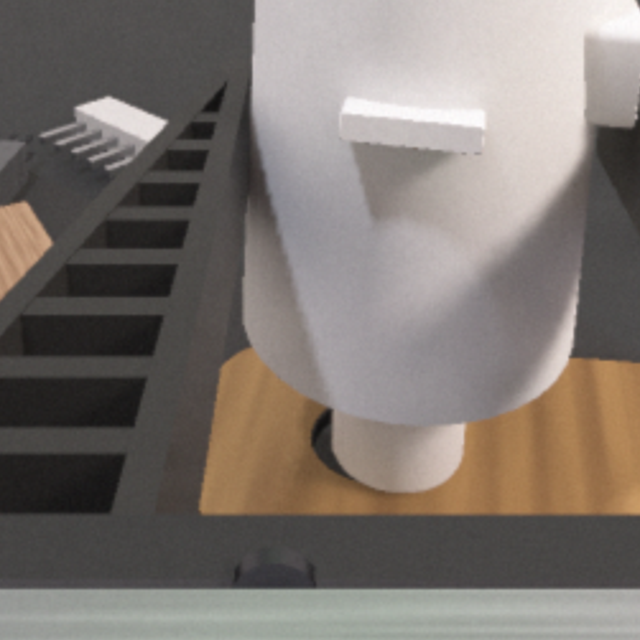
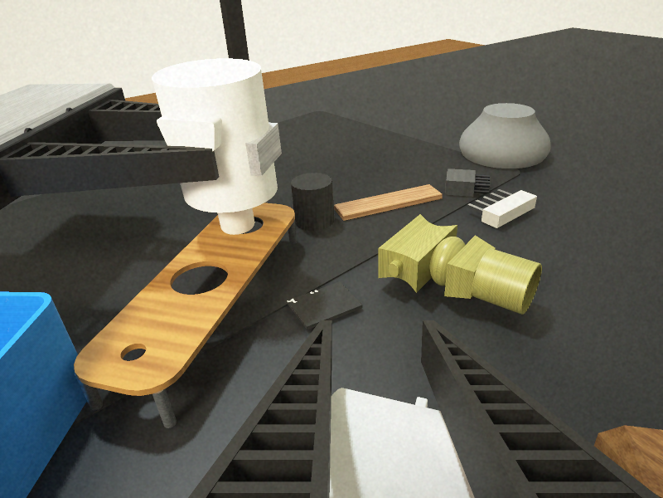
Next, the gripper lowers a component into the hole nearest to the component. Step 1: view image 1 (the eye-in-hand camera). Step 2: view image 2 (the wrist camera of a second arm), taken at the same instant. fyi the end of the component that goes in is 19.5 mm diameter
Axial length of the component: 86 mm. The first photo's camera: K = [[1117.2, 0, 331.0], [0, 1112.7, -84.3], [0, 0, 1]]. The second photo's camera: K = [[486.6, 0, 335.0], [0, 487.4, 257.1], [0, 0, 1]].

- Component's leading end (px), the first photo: (396, 448)
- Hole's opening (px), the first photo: (378, 436)
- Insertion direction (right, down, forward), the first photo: [0.00, 0.98, 0.21]
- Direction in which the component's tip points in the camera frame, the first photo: [-0.05, 0.98, 0.21]
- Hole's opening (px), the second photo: (245, 224)
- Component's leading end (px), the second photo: (238, 225)
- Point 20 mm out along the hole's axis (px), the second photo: (240, 193)
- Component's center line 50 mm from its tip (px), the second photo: (221, 144)
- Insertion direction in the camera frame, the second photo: [0.05, 0.83, 0.55]
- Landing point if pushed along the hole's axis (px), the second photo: (238, 226)
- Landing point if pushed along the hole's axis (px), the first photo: (396, 452)
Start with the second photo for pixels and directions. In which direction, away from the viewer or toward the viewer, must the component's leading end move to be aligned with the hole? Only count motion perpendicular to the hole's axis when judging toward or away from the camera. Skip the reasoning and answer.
Away
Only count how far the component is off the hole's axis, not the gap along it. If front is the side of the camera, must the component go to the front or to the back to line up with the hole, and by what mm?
To the back, 1 mm.
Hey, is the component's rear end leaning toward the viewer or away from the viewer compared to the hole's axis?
Toward
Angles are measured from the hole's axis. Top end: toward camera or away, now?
toward
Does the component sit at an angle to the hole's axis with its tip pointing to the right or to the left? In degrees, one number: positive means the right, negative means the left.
1
